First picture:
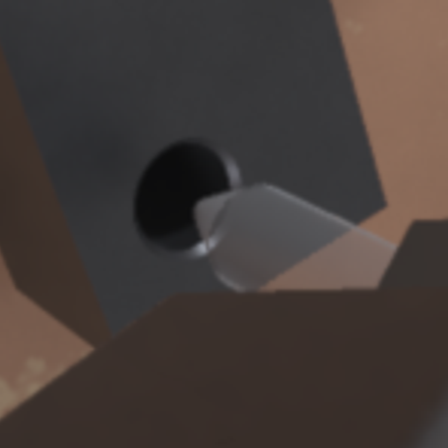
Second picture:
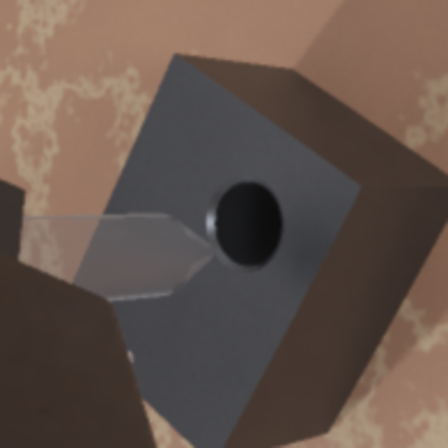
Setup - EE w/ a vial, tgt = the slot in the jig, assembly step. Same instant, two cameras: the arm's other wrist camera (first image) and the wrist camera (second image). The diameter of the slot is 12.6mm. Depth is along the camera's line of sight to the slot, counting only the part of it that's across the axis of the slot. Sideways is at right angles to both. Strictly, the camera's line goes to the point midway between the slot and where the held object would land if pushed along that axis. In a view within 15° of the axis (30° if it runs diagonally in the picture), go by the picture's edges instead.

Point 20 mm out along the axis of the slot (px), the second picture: (154, 227)
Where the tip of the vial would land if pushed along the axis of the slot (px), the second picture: (247, 249)
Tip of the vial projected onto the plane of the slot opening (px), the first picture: (162, 188)
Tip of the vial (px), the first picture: (205, 211)
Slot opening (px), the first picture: (187, 199)
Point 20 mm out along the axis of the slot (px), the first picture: (281, 249)
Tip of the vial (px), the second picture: (205, 251)
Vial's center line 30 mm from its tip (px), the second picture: (52, 261)

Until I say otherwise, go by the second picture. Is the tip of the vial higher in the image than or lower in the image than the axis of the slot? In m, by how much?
Lower, 0.0037 m

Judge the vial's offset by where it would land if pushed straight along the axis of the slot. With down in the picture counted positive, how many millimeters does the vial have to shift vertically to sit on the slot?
-3.7 mm
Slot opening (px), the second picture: (244, 224)

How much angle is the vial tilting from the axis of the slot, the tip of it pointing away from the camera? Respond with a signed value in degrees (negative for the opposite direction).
0
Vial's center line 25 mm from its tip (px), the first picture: (336, 281)

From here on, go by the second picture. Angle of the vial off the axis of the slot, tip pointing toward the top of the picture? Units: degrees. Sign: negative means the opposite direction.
0
